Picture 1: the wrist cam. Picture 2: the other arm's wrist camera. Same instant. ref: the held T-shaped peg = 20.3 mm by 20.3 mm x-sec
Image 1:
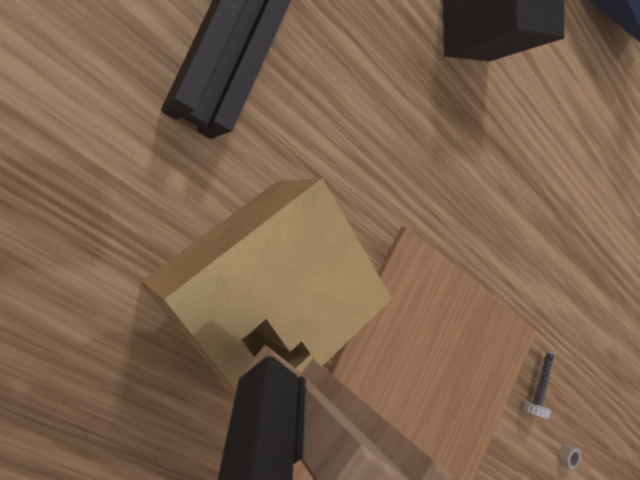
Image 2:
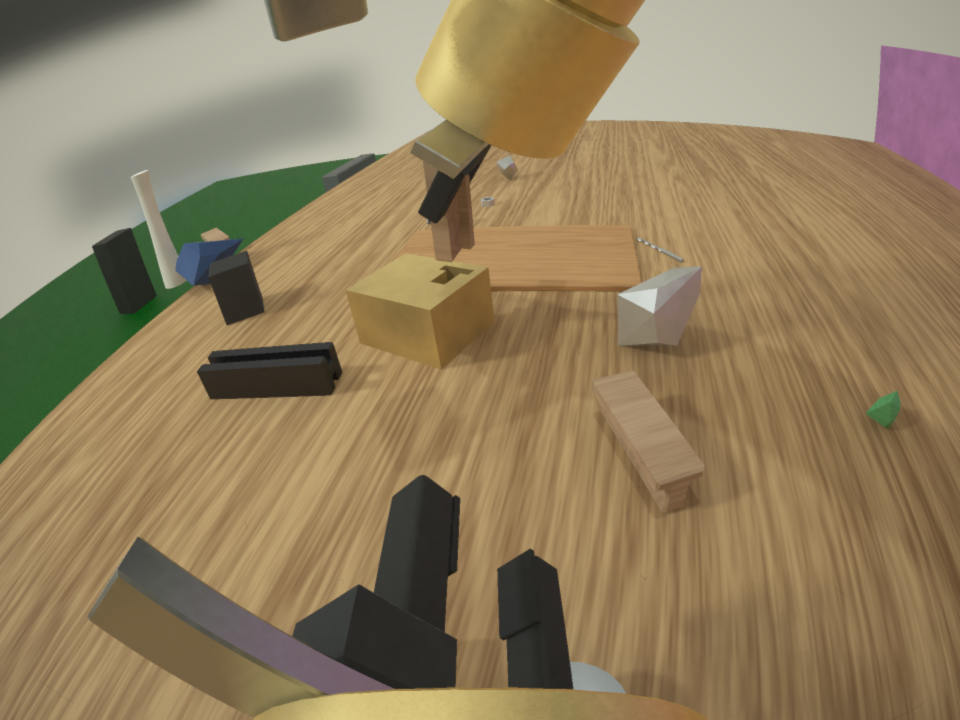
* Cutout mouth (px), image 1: (271, 353)
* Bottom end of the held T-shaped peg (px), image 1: (278, 376)
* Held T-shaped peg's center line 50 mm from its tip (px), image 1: (349, 457)
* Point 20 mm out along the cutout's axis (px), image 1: (299, 371)
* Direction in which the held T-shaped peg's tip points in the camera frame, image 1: [-0.36, -0.07, 0.93]
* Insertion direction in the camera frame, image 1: [-0.50, -0.07, 0.87]
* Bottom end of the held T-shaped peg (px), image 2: (451, 253)
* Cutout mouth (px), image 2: (448, 275)
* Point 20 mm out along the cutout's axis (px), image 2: (443, 242)
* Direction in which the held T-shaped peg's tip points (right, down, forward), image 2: [0.06, 0.74, 0.67]
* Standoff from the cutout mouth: 14.5 mm
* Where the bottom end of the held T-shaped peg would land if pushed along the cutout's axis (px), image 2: (454, 276)
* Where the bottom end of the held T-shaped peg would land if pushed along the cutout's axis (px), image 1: (259, 362)

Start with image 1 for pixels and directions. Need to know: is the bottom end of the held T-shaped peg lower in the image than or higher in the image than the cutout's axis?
Lower

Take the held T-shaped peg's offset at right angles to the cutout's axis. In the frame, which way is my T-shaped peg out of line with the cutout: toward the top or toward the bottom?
bottom

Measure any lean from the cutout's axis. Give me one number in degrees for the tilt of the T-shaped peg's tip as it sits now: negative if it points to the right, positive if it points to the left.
-8°

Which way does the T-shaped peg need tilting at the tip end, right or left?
Left

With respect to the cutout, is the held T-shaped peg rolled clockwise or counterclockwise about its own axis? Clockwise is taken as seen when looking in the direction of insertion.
Counterclockwise

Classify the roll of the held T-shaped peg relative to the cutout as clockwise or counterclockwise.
Counterclockwise

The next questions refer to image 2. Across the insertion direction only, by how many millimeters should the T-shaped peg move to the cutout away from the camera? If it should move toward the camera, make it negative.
+3.3 mm

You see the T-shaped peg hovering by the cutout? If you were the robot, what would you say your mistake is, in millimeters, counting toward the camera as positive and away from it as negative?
+3.3 mm
